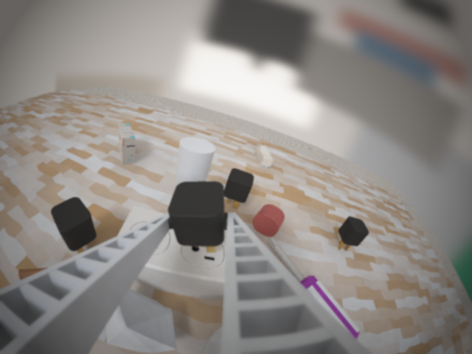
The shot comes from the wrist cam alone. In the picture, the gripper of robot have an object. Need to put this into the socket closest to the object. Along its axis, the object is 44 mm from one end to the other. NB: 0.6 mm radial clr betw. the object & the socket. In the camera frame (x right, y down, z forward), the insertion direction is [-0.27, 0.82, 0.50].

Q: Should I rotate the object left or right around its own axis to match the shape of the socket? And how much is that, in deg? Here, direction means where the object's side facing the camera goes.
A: left, 0.5°
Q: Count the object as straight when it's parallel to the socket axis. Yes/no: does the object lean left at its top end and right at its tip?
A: yes
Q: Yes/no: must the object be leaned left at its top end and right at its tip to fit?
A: no
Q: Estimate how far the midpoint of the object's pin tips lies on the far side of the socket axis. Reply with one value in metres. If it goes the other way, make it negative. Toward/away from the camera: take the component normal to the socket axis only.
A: -0.0008
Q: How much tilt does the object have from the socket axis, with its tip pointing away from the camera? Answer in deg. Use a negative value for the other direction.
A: 3.4
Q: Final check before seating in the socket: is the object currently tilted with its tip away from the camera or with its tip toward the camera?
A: It is tilted with its tip 3.4° away from the camera.
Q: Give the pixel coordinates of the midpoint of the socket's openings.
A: [203, 250]
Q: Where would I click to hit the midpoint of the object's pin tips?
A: [204, 244]
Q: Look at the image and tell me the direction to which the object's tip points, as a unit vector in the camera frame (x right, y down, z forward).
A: [0.01, 0.85, 0.53]
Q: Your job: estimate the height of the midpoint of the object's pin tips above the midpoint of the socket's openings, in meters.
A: 0.0080 m
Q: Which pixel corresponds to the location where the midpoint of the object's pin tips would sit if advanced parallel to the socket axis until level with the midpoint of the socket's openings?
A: [202, 250]
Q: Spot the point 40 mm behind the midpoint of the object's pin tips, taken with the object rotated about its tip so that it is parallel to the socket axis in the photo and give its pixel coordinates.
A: [217, 202]
